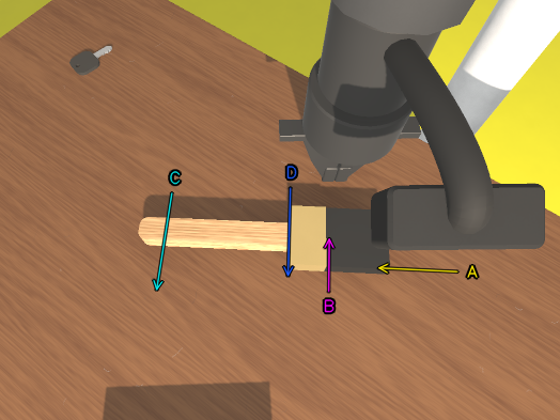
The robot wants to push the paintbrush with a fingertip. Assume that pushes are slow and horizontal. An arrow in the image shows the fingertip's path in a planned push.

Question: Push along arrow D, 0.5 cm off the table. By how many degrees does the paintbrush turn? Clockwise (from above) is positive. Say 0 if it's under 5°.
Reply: 25
